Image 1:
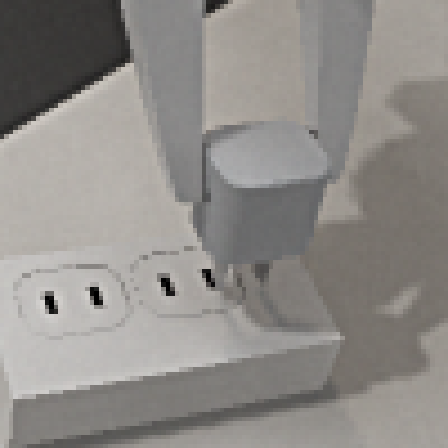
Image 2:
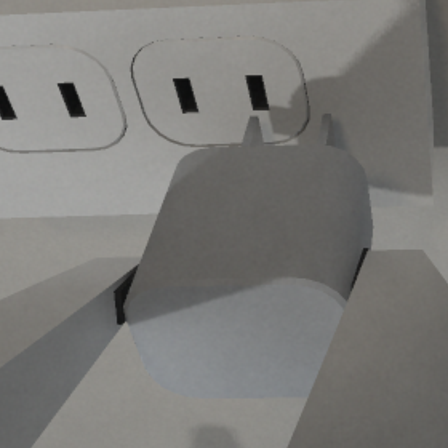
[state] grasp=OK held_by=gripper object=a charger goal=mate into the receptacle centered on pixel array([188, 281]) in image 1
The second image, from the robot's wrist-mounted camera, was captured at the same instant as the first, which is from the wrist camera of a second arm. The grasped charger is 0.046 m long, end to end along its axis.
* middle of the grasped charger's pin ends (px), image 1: [237, 281]
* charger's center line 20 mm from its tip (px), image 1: [250, 228]
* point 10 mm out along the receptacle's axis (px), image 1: [194, 257]
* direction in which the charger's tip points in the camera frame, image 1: [-0.02, 0.75, 0.66]
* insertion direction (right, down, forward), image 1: [-0.03, 0.73, 0.68]
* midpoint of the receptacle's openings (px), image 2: [221, 94]
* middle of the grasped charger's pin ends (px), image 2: [293, 128]
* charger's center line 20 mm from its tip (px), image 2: [275, 207]
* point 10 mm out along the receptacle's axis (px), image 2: [210, 131]
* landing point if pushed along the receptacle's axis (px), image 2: [295, 115]
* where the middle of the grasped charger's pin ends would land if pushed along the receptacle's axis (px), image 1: [235, 289]
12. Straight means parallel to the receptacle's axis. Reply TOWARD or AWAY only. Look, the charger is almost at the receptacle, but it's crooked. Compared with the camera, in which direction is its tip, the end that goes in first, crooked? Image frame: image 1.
TOWARD
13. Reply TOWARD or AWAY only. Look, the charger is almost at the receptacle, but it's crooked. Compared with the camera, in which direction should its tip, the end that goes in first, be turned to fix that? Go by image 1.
AWAY
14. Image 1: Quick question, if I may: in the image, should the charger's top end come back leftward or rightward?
It should come back 2° rightward.
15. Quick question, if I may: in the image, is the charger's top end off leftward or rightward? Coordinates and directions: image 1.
It is off 2° leftward.
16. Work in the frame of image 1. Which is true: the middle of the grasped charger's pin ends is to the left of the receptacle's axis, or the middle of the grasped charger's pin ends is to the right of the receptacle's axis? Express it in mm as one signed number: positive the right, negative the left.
13
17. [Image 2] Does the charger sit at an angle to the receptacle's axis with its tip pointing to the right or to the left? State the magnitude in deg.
right, 1°
